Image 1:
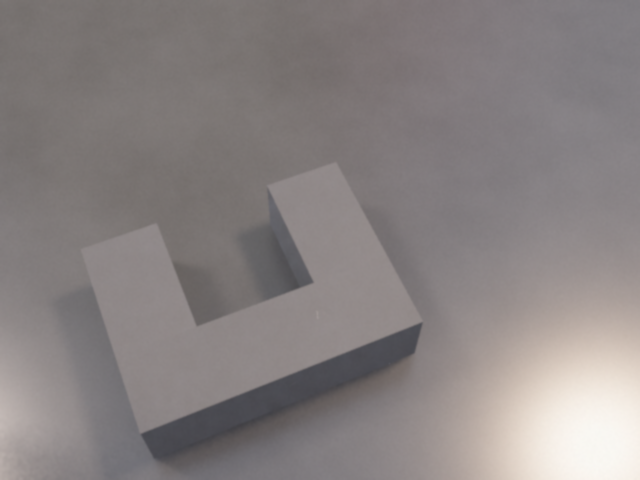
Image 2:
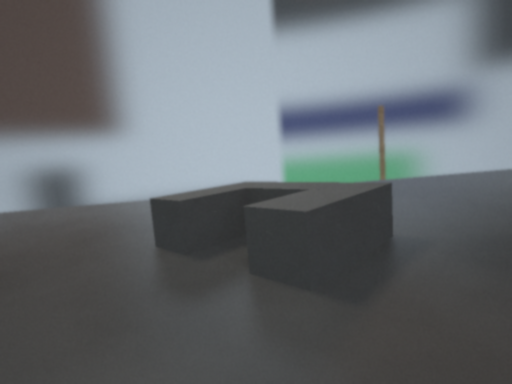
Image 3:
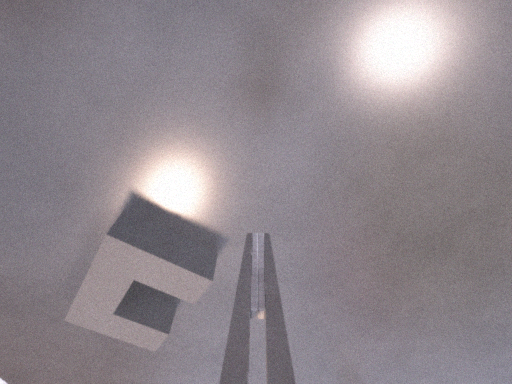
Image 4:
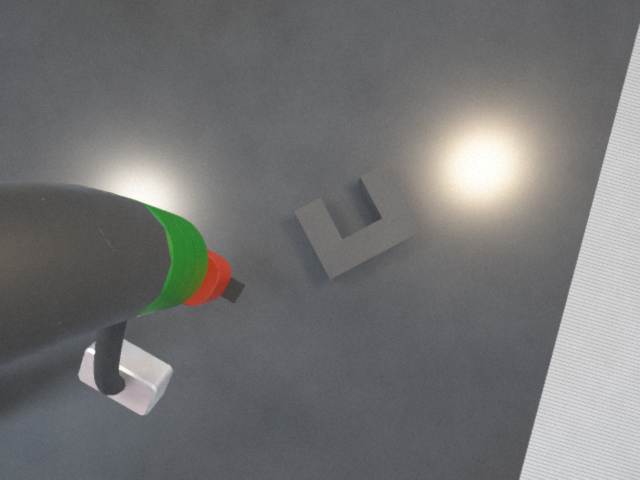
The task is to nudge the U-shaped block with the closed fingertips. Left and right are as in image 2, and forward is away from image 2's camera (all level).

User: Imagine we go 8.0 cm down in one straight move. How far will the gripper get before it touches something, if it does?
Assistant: About 7.1 cm
